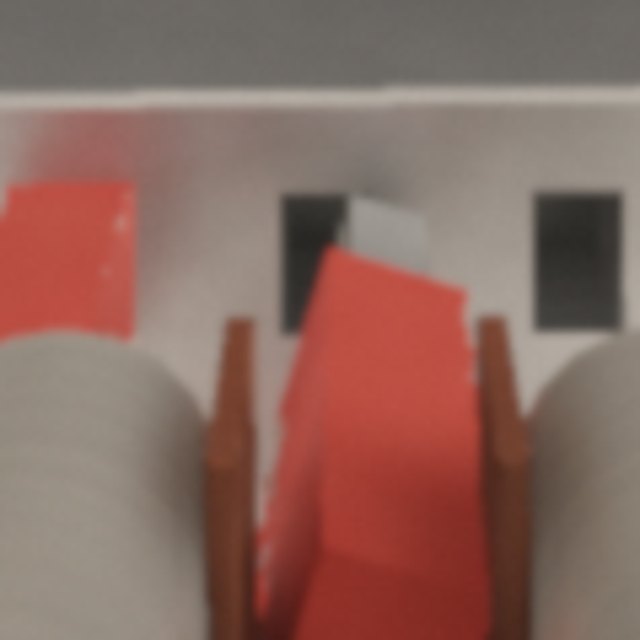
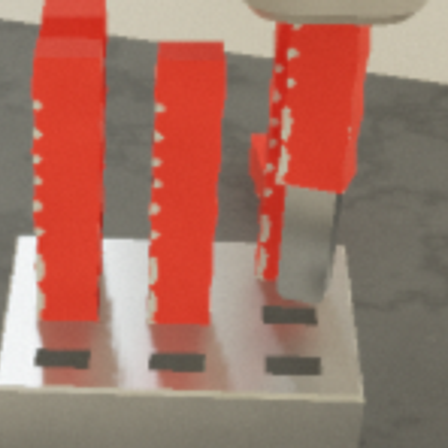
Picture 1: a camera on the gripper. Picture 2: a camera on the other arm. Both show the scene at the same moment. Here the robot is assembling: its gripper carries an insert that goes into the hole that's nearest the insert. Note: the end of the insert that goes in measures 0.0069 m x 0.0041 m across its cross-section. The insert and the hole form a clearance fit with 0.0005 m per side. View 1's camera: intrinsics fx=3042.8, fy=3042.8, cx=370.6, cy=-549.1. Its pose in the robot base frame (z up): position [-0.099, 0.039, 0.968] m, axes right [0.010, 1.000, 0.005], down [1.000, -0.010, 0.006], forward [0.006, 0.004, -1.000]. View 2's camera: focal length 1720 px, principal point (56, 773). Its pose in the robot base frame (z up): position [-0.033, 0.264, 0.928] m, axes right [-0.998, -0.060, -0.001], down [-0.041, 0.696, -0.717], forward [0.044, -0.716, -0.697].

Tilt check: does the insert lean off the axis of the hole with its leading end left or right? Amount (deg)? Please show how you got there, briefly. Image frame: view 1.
Leading end at (368, 260)
50 mm back along its center line: (373, 630)
If it were straight, that would be at (373, 630)
The difference has a component of 0.0 px left
At about 27.23 px/mm, that's 0.0 / 27.23 = 0.0 mm
Its back end leans asin(0.0 / 50) = 0° that way
Answer: 0°

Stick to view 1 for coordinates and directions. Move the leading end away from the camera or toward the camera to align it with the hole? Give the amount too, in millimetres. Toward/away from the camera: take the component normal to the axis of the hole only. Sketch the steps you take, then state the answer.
View 1: leading end at (368, 260), hole at (325, 264)
View 2: leading end at (302, 296), hole at (289, 315)
Let g be the gap along the axis, d the offset away from view 1's camera, and s the offset to the right in view 1
s ≈ 2.3 mm
In view 1 it looks -0.3 mm out along the axis: 0.26 g + 0.96 d - 0.02 s = -0.3
In view 2 it looks 2.8 mm out along the axis: 0.87 g - 0.03 d - 0.48 s = 2.8
Solving: g = 4.4 mm, d = -1.5 mm
Answer: 1.5 mm away

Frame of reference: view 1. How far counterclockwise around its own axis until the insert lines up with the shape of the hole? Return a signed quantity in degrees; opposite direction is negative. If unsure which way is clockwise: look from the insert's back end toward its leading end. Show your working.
Across its leading end, its midline runs from (339, 251) to (397, 269)
Matched to the hole, that would run from (338, 261) to (399, 260)
So it's rolled about 18° clockwise
Answer: 18

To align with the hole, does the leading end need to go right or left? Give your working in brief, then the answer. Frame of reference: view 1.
Leading end at (368, 260), hole at (325, 264)
Gap along the axis ≈ 4.4 mm
Pushed straight in, it lands at (368, 238)
Its miss has a component of 42.9 px right
Scale that way ≈ 18.31 px/mm
Offset = 42.9 / 18.31 = 2.3 mm
Answer: left

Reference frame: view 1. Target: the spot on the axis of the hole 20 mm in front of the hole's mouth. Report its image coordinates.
(320, 378)

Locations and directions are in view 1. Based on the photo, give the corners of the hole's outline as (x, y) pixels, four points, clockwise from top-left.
(278, 193), (370, 192), (372, 336), (279, 337)

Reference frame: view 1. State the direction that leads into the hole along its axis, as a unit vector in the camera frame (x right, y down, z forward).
[0.00, -0.01, 1.00]

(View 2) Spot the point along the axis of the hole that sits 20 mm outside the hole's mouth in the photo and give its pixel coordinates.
(303, 183)

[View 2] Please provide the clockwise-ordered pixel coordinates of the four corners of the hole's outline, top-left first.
(261, 305), (315, 307), (317, 325), (262, 323)

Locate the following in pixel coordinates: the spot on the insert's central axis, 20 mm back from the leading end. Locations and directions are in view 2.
(317, 160)

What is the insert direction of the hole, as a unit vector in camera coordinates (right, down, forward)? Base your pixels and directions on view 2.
[0.00, 0.72, 0.70]

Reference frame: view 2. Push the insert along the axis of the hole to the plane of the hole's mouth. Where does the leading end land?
(299, 324)
